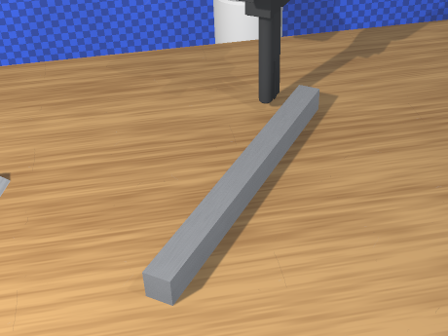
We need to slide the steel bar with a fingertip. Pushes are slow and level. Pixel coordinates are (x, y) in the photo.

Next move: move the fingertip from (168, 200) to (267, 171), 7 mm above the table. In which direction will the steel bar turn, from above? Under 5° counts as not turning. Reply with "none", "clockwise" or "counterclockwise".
none
